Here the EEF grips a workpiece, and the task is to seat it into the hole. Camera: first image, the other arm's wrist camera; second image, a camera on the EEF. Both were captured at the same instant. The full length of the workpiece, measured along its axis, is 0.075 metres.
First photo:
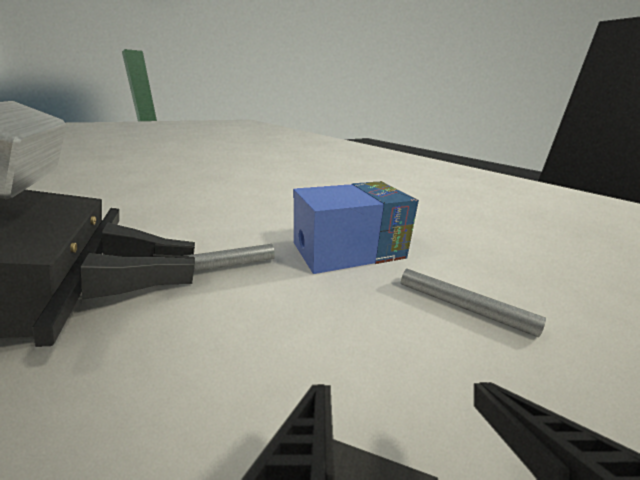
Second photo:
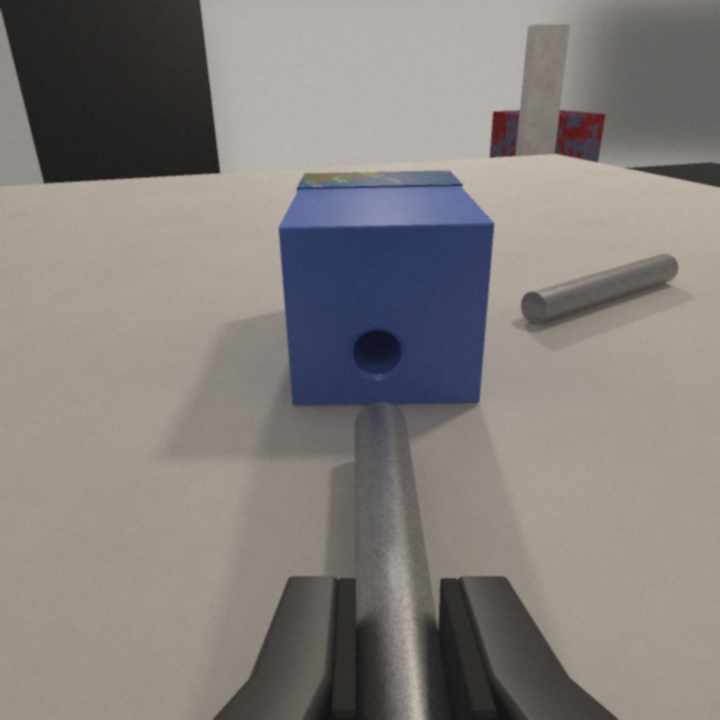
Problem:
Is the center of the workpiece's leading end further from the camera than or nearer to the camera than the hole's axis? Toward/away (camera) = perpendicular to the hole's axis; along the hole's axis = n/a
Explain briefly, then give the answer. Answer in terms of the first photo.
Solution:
The first photo: leading end at (272,251), hole at (301,239)
The second photo: leading end at (380,424), hole at (377,354)
Let g be the gap along the axis, d the offset away from the first photo's camera, and s the offset downward in the first photo
s ≈ 5.9 mm
In the first photo it looks 21.5 mm out along the axis: 0.96 g + 0.27 d = 21.5
In the second photo it looks -0.3 mm across the axis (right is positive): -0.9 d + 0.43 s = -0.3
Solving: g = 21.5 mm, d = 3.2 mm
Answer: further
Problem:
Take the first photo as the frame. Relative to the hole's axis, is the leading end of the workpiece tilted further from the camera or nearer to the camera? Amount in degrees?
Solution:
1 degree further
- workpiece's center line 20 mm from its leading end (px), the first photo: (244,255)
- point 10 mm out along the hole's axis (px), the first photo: (288,240)
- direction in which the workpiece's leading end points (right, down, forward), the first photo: [0.93, -0.13, 0.34]
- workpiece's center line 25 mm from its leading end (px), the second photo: (386,499)
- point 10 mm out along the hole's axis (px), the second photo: (378,373)
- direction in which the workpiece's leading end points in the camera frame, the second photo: [-0.01, -0.44, 0.90]
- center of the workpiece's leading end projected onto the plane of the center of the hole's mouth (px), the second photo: (377,378)
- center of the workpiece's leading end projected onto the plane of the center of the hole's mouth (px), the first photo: (301,247)
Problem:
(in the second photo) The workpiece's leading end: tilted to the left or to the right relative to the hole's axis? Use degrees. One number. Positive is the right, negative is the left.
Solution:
-1
